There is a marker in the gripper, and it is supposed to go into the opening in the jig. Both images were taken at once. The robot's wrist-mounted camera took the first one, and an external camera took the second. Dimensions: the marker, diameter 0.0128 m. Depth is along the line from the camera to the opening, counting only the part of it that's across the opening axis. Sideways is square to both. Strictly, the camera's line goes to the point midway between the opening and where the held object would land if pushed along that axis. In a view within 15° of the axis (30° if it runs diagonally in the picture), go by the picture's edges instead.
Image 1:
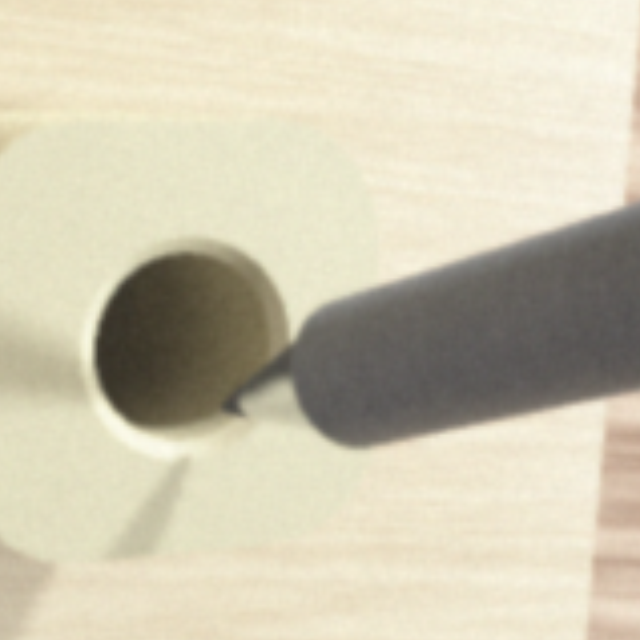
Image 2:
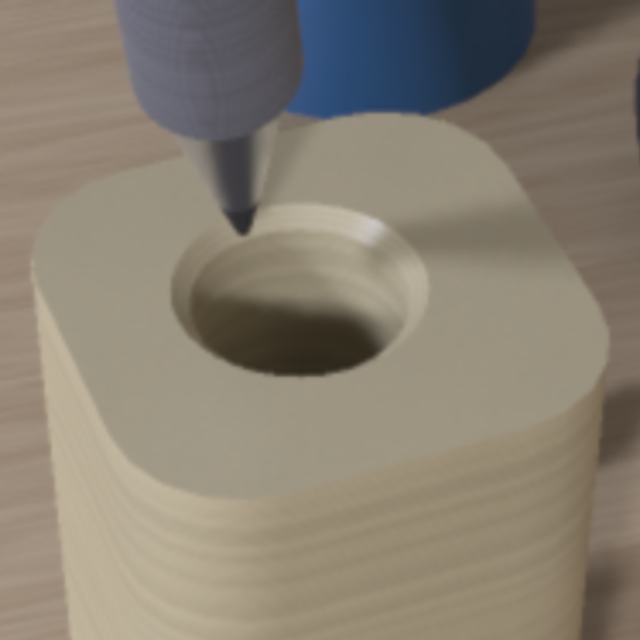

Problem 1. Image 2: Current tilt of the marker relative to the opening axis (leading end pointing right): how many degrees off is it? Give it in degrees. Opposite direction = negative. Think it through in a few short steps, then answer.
Leading end at [243, 229]
20 mm back along its center line: [219, 80]
If it were straight, that would be at [236, 20]
The difference has a component of 18.5 px left
At about 13.48 px/mm, that's 18.5 / 13.48 = 1.4 mm
Its back end leans asin(1.4 / 20) = 4° that way, so its leading end points right
Answer: 4

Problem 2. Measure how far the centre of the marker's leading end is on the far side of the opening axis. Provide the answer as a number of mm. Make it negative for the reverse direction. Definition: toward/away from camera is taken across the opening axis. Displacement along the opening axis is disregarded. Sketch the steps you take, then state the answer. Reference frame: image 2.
Image 2: leading end at [243, 229], opening at [299, 288]
Image 1: leading end at [227, 406], opening at [188, 348]
Let g be the gap along the axis, d the offset away from image 2's camera, and s the offset to the right in image 2
s ≈ -4.4 mm
In image 2 it looks 4.7 mm out along the axis: 0.75 g + 0.66 d + 0.01 s = 4.7
In image 1 it looks 4.0 mm across the axis (down is positive): 1.0 d + 0.01 s = 4.0
Solving: g = 2.8 mm, d = 4.0 mm
Answer: 4.0

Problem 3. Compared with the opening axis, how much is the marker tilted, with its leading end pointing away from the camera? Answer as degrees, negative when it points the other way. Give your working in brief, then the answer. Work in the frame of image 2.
If it were straight, the marker would be seen about 50° from end-on
It's seen about 33° from end-on
Its back end leans 50 - 33 = 17° towards the camera, so its leading end points away from the camera
Answer: 17

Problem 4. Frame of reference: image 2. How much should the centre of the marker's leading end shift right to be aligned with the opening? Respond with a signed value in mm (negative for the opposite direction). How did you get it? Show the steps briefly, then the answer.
Leading end at [243, 229], opening at [299, 288]
Gap along the axis ≈ 2.8 mm
Pushed straight in, it lands at [244, 256]
Its miss has a component of 54.6 px left
Scale that way ≈ 12.43 px/mm
Offset = 54.6 / 12.43 = 4.4 mm
Answer: 4.4

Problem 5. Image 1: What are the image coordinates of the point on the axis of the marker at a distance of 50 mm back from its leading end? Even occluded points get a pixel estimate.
[566, 316]

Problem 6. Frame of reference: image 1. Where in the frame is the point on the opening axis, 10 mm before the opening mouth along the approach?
[227, 361]

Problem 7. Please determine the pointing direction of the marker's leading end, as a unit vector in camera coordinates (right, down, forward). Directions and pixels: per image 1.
[-0.56, 0.25, 0.79]

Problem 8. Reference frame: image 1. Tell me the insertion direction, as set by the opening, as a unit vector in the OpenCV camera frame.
[-0.43, 0.00, 0.90]

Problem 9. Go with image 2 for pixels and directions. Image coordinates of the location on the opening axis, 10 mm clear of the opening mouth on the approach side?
[298, 189]

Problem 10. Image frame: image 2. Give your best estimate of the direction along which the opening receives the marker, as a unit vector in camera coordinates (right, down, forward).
[0.02, 0.62, 0.79]

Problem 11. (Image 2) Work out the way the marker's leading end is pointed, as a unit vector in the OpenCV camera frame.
[0.08, 0.36, 0.93]

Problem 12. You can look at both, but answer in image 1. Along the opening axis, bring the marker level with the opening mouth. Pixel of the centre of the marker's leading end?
[216, 402]
